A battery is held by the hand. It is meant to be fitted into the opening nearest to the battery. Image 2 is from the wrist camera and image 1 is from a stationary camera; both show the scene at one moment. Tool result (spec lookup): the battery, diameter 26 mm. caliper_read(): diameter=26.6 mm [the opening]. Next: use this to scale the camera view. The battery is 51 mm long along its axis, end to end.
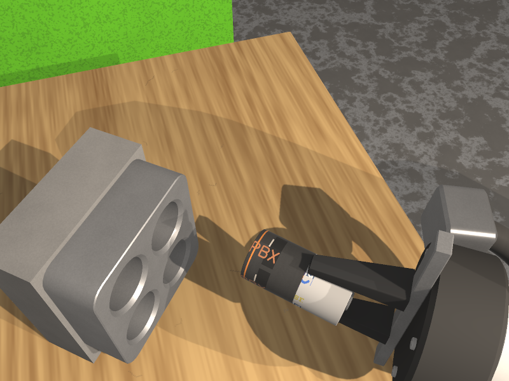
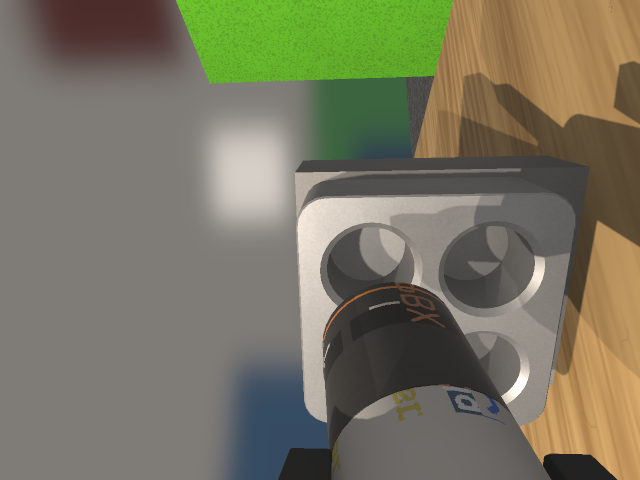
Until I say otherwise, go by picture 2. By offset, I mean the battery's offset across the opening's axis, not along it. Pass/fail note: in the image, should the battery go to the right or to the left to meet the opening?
To the left

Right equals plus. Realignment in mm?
-1.5 mm

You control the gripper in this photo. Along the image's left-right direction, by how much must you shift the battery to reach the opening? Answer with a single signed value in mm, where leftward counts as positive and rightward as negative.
+1.5 mm

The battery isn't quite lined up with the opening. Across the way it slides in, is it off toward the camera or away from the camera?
toward

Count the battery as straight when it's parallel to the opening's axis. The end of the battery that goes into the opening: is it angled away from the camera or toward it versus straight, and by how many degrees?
Toward the camera, 5°

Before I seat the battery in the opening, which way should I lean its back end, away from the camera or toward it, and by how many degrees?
Toward the camera, by 5 degrees.

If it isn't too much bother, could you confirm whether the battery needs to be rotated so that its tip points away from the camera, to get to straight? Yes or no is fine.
Yes

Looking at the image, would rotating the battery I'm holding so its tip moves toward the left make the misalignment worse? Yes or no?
Yes

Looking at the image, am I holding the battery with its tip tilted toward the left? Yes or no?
Yes
